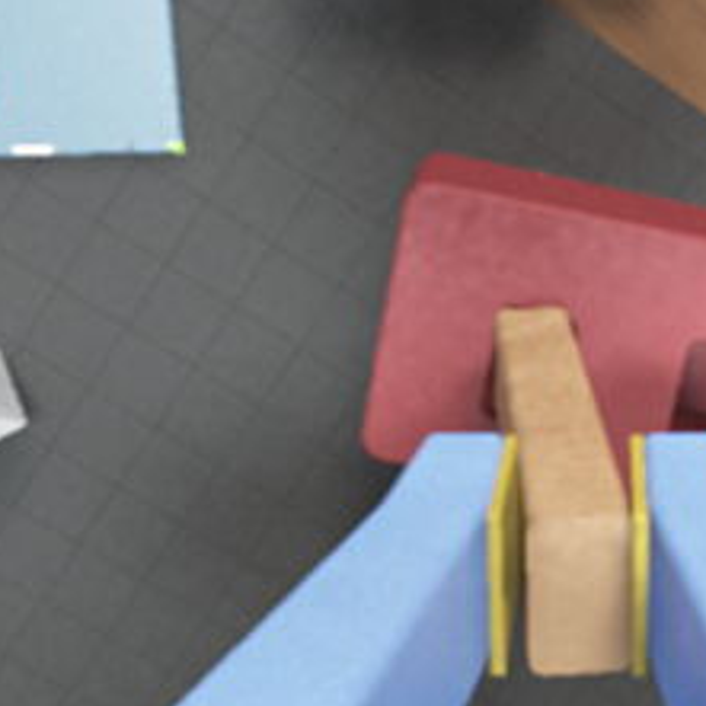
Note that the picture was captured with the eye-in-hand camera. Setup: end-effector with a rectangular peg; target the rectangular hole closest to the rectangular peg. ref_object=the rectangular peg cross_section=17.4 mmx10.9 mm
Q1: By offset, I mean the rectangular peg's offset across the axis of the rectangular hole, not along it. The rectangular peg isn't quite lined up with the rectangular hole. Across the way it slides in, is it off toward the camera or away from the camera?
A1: toward
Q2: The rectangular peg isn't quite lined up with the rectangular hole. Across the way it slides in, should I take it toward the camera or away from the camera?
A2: away
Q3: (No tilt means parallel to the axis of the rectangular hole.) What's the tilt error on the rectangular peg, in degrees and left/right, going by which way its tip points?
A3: 2° left
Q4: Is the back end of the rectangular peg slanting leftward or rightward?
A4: It slants rightward.
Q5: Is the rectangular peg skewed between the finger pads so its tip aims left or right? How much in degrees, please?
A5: 7° left
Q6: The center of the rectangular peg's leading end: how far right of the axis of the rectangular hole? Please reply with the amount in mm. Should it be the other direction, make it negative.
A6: 1
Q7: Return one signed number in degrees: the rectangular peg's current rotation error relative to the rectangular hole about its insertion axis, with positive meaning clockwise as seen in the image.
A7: -13
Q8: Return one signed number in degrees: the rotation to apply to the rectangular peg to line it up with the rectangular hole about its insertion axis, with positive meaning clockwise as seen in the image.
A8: 13
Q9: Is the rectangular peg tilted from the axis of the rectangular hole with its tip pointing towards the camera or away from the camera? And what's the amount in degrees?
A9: 2° towards
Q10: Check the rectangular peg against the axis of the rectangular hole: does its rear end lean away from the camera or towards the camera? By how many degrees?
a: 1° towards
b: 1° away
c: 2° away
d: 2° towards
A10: c
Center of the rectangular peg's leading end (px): [532, 364]
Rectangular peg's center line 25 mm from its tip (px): [544, 419]
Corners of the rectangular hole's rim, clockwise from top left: [503, 309], [577, 323], [553, 432], [480, 418]
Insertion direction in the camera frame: [-0.08, -0.26, 0.96]
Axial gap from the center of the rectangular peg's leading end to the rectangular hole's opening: 9 mm
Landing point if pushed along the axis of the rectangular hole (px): [531, 349]
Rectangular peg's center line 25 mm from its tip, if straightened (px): [536, 413]
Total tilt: 3°
